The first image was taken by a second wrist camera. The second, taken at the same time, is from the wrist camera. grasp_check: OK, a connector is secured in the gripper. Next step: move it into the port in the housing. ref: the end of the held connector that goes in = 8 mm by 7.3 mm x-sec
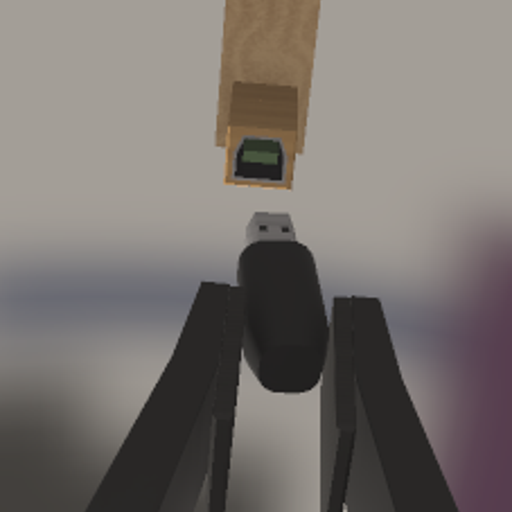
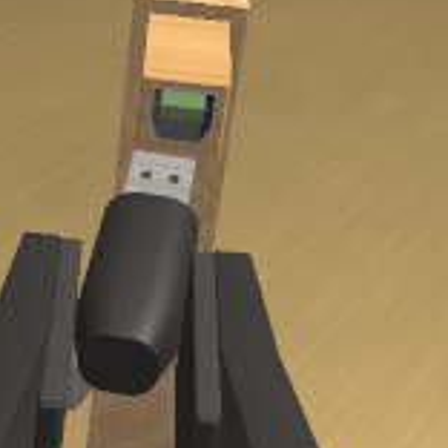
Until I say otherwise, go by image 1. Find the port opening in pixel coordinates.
(260, 159)

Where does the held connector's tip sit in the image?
(269, 231)

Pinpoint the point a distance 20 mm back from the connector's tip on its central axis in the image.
(279, 296)

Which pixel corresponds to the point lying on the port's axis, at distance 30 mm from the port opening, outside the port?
(255, 242)

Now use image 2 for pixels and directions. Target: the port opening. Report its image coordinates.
(182, 116)

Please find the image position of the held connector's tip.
(162, 177)

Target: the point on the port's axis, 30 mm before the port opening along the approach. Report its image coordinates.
(176, 229)

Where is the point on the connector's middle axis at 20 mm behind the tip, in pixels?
(141, 266)

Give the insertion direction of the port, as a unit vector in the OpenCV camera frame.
[0.06, -0.47, 0.88]

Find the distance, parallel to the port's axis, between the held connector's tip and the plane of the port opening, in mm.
21.8 mm

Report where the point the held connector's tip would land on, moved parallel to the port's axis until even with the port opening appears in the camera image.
(168, 100)

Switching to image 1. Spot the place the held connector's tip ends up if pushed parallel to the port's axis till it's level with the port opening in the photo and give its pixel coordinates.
(271, 172)

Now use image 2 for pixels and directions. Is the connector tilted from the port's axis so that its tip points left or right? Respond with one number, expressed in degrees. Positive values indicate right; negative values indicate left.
5

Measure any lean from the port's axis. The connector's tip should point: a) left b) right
a

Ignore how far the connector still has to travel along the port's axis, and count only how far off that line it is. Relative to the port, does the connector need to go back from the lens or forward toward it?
Back from the lens, 2.6 mm.

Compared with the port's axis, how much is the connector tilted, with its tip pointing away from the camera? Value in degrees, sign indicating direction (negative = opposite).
-1

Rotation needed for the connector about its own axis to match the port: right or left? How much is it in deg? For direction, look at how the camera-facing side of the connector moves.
0°

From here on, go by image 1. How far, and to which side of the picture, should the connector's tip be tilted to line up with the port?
5° to the right

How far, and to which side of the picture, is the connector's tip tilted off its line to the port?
5° to the left
